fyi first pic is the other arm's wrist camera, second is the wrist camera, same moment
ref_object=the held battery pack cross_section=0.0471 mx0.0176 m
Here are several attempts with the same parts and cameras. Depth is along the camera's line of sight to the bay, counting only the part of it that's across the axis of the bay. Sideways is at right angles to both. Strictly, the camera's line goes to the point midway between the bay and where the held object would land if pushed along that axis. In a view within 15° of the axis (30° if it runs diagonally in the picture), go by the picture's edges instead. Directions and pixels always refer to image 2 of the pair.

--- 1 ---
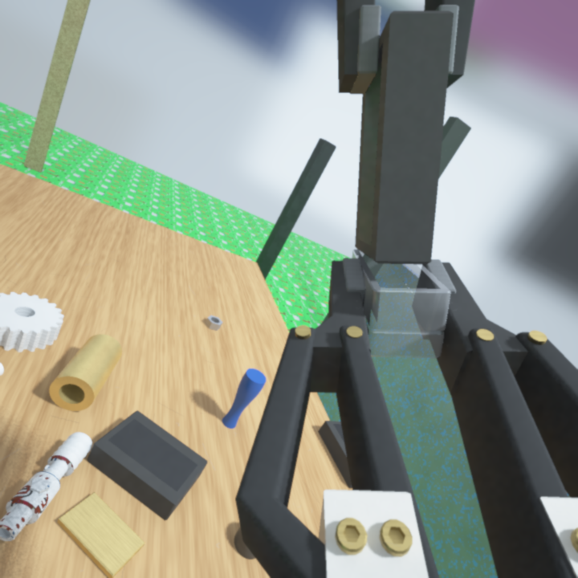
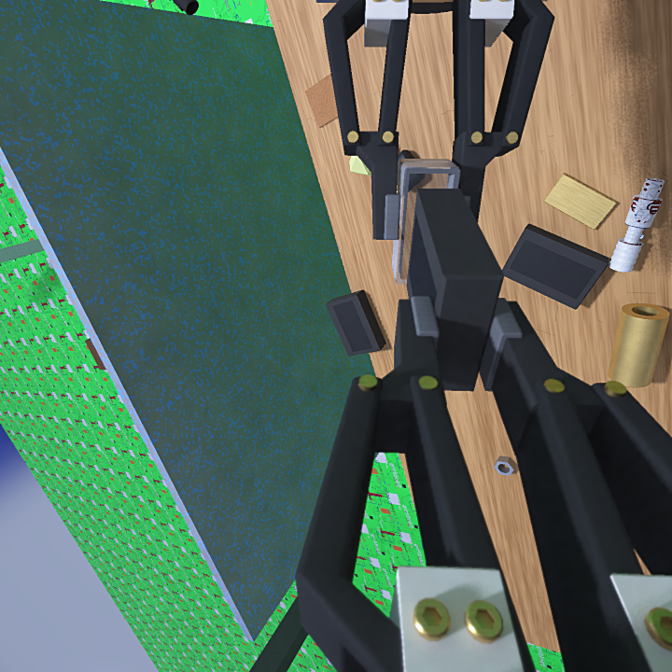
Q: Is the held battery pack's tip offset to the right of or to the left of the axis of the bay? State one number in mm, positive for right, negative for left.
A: 0.1
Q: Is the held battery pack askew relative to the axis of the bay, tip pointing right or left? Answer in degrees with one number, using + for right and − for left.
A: 4
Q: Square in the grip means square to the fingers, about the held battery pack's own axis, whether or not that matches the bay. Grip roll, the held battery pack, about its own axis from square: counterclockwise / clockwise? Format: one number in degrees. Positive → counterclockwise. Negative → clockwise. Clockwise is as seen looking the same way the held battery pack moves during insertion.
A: 0
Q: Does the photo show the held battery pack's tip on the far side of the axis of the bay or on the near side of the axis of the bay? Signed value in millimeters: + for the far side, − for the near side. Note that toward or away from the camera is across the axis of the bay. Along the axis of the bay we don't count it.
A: 4.1
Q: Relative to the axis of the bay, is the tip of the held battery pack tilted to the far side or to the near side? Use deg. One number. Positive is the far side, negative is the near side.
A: -7
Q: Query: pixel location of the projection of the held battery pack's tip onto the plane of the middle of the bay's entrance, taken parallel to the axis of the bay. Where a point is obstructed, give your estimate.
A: (429, 237)
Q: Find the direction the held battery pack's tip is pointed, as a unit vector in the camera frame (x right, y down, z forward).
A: [0.04, -0.62, 0.79]
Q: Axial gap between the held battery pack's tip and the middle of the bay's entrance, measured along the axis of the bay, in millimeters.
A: 3.3 mm

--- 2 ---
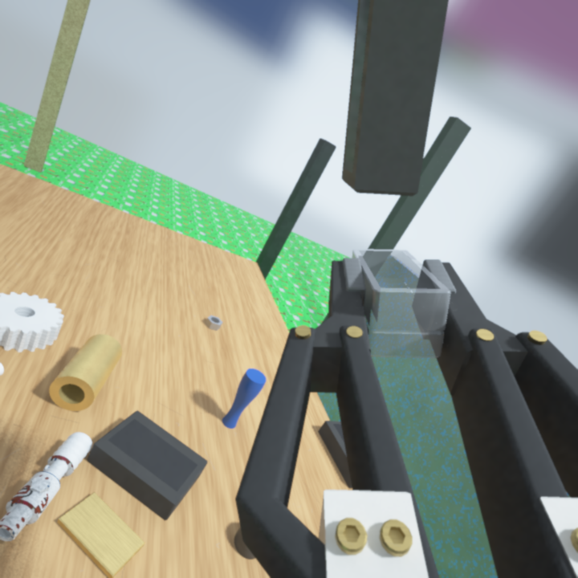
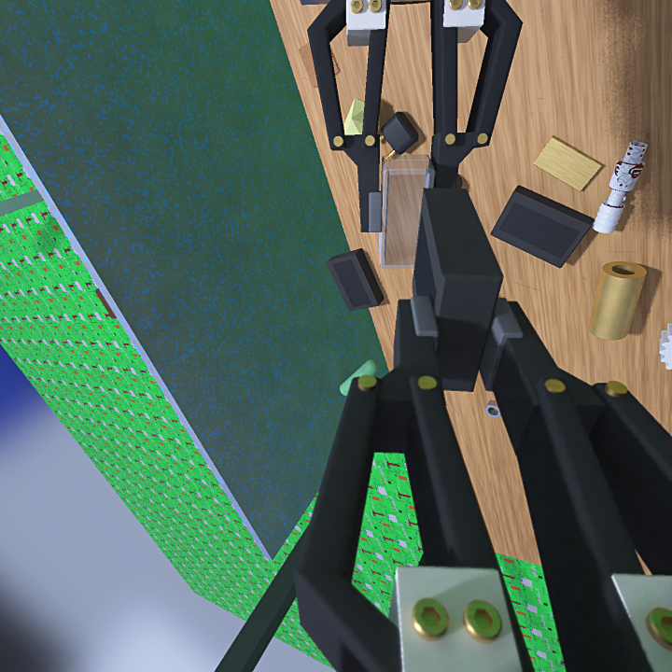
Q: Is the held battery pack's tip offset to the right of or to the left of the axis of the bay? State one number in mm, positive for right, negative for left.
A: 11.9
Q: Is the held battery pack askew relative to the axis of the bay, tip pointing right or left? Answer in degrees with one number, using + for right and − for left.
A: 2
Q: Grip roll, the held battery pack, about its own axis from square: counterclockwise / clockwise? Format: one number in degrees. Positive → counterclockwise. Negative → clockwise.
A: 0
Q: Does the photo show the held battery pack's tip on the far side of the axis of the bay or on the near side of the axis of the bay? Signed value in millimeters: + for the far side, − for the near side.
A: -1.0
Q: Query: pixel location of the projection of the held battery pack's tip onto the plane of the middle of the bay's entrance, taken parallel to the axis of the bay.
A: (428, 213)
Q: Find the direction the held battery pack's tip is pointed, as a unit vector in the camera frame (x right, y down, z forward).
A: [0.08, -0.62, 0.78]
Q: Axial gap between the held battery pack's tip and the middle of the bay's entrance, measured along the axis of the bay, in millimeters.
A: 28.9 mm

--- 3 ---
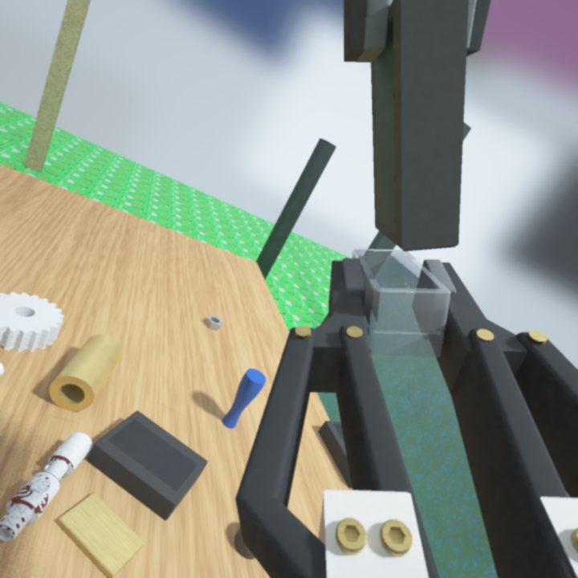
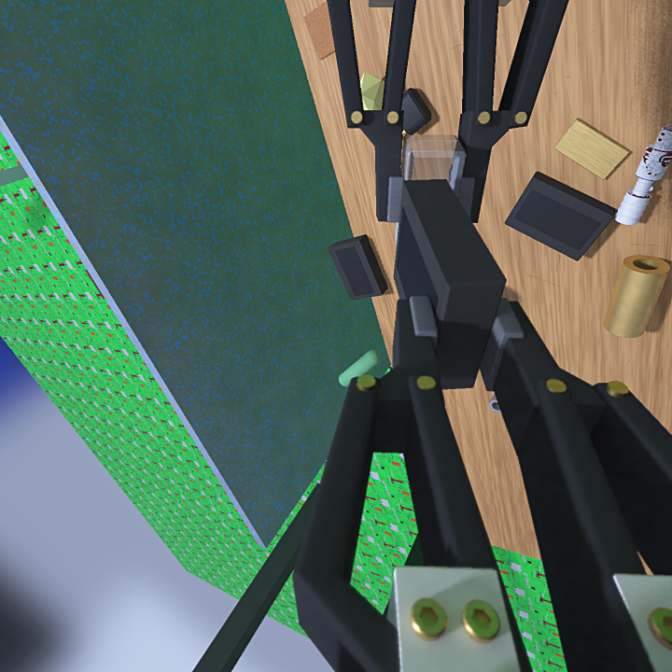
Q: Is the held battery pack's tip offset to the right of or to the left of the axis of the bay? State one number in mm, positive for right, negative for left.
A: -7.0
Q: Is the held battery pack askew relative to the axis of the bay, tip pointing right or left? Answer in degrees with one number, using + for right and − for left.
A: -5
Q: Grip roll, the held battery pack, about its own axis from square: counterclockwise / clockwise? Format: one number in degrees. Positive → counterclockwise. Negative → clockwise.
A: 0
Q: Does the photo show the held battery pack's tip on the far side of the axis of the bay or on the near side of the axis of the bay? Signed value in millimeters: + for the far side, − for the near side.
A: 1.7
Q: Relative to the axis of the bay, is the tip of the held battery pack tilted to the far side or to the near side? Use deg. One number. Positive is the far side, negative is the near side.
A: -4
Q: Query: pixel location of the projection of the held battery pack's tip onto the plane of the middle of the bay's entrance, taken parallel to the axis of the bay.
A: (414, 220)
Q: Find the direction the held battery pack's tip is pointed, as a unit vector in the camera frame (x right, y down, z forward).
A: [-0.06, -0.67, 0.74]
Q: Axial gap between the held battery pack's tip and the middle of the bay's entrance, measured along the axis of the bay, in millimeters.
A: 10.3 mm

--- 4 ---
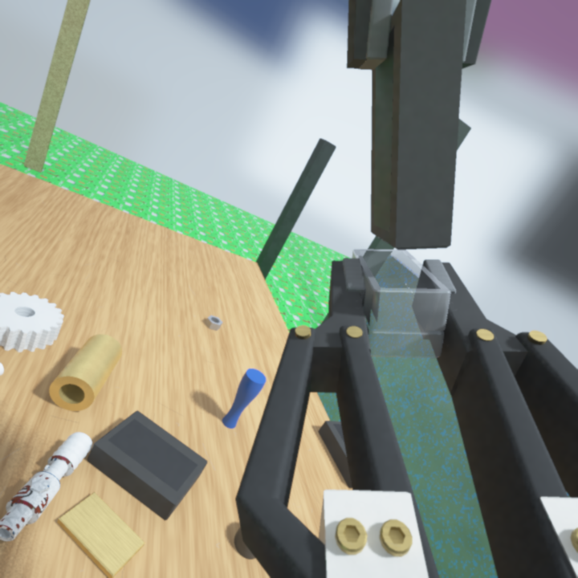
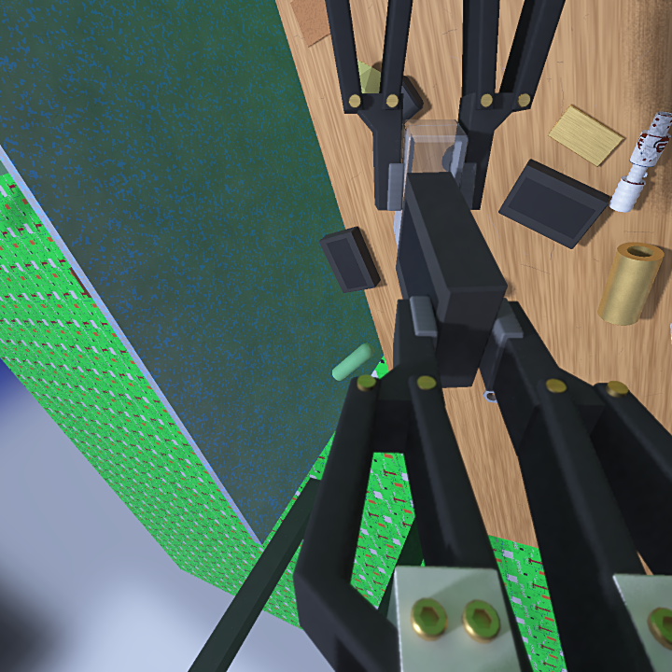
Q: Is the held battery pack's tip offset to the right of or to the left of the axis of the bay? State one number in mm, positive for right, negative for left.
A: -7.1
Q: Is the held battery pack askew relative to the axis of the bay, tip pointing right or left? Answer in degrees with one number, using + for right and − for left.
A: -1
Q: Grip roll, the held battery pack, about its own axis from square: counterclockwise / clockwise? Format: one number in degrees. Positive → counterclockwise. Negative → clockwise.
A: 0
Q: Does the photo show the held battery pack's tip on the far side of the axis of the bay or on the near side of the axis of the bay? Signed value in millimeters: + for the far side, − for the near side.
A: 4.3
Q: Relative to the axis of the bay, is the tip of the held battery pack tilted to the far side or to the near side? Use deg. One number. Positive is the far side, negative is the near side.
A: -6
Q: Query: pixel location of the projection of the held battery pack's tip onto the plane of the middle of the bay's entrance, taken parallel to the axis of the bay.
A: (417, 214)
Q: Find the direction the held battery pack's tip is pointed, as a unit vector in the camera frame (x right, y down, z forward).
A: [-0.05, -0.72, 0.69]
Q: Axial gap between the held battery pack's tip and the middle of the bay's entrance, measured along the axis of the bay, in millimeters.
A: 8.6 mm

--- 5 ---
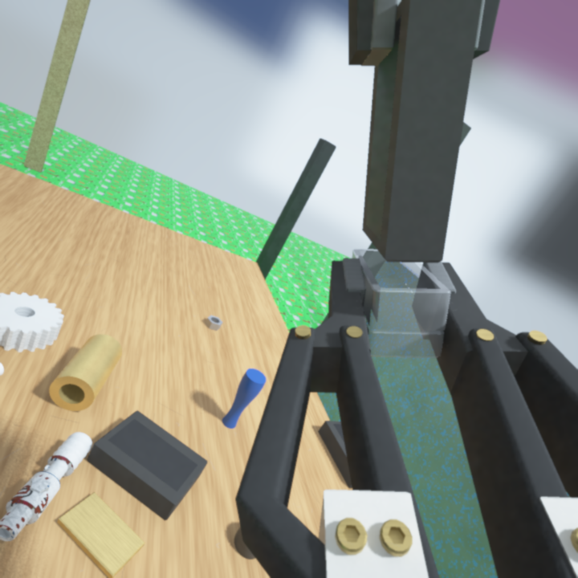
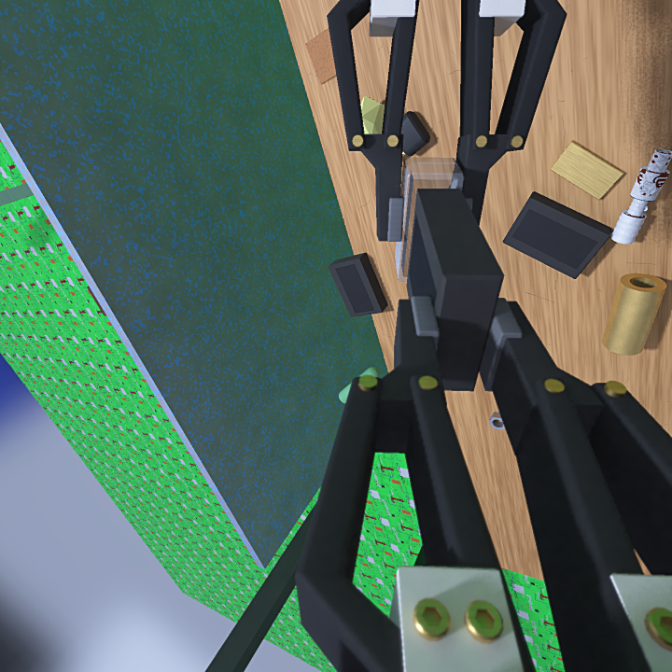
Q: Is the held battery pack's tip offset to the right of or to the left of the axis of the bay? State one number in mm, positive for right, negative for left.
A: 0.0
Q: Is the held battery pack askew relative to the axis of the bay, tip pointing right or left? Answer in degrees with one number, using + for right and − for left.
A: 0
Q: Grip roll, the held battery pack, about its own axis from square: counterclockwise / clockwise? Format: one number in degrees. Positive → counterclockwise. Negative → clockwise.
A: 0
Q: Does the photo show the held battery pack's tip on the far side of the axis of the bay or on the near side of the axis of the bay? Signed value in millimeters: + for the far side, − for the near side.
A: 0.0
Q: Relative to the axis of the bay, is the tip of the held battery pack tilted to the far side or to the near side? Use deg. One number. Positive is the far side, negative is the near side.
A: 0
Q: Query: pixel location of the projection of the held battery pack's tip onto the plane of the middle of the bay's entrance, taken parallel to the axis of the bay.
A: (428, 232)
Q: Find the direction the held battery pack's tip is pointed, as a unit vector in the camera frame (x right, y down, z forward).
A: [0.04, -0.62, 0.79]
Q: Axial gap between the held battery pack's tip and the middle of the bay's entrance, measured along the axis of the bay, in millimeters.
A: 8.0 mm
